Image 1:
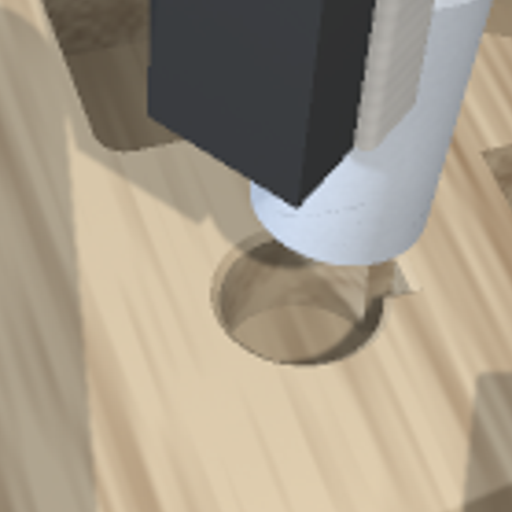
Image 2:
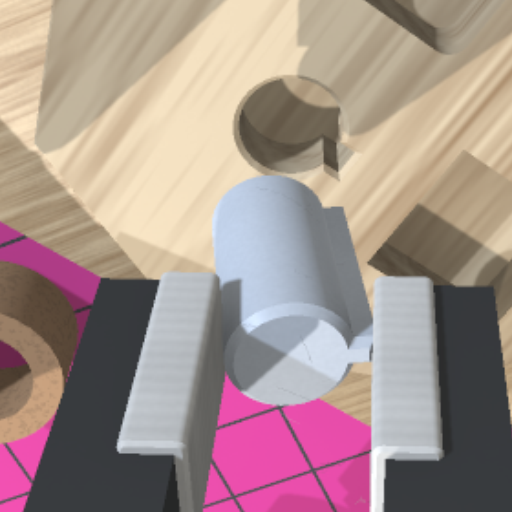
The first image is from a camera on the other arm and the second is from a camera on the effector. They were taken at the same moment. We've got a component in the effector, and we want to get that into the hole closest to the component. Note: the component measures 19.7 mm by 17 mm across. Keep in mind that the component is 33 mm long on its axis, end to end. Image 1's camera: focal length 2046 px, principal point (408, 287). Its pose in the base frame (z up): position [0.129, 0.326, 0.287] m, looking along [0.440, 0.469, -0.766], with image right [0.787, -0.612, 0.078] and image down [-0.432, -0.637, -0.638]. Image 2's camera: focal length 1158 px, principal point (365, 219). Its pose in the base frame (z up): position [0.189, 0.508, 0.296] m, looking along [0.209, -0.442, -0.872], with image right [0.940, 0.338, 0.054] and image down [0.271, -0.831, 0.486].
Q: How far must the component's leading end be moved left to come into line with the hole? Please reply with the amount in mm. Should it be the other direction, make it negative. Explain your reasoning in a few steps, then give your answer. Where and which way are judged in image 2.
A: Tip at (268, 219), hole at (291, 129)
Gap along the axis ≈ 20.3 mm
Pushed straight in, it lands at (270, 160)
Its miss has a component of 20.1 px left
Scale that way ≈ 6.08 px/mm
Offset = 20.1 / 6.08 = 3.3 mm
Answer: -3.3
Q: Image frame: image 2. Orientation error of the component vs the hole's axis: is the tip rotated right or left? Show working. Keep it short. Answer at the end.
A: Tip at (268, 219)
30 mm back along its center line: (288, 346)
If it were straight, that would be at (263, 333)
The difference has a component of 25.9 px right
At about 7.79 px/mm, that's 25.9 / 7.79 = 3.3 mm
Its back end leans asin(3.3 / 30) = 6° that way, so its tip points left
Answer: Left
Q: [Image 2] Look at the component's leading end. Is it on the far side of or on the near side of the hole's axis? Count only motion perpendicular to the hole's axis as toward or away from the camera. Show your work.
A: Image 2: tip at (268, 219), hole at (291, 129)
Image 1: tip at (337, 207), hole at (302, 293)
Let g be the gap along the axis, d the offset away from image 2's camera, and s the offset to the right in image 2
s ≈ -3.3 mm
In image 2 it looks 13.6 mm out along the axis: 0.42 g + 0.91 d + 0.02 s = 13.6
In image 1 it looks 8.3 mm out along the axis: 0.64 g - 0.44 d + 0.63 s = 8.3
Solving: g = 20.1 mm, d = 5.7 mm
Answer: Far side
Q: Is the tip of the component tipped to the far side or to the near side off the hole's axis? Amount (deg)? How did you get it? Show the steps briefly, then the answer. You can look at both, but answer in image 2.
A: If it were straight, the component would be seen about 29° from end-on
It's seen about 34° from end-on
Its back end leans 34 - 29 = 5° to the far side, so its tip points to the near side
Answer: 5 deg to the near side
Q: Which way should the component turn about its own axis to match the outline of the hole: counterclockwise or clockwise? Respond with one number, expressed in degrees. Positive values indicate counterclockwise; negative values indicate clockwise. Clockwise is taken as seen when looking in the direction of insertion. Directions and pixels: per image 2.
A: -36
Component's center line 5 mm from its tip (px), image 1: (346, 170)
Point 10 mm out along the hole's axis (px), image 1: (306, 230)
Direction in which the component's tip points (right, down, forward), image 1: [-0.20, 0.66, 0.72]
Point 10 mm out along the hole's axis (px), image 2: (291, 155)
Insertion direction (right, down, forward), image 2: [-0.05, -0.49, 0.87]
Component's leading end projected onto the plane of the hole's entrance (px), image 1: (327, 340)
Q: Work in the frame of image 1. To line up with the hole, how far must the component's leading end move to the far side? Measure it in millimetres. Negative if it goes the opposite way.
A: +6.0
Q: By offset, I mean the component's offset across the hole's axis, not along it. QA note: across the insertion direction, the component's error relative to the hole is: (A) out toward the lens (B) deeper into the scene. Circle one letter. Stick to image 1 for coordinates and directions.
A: A
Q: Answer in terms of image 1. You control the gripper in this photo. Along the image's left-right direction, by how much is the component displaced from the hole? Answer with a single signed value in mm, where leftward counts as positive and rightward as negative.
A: -2.9 mm
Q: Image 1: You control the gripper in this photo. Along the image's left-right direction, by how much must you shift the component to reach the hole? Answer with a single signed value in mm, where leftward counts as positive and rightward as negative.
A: +2.9 mm
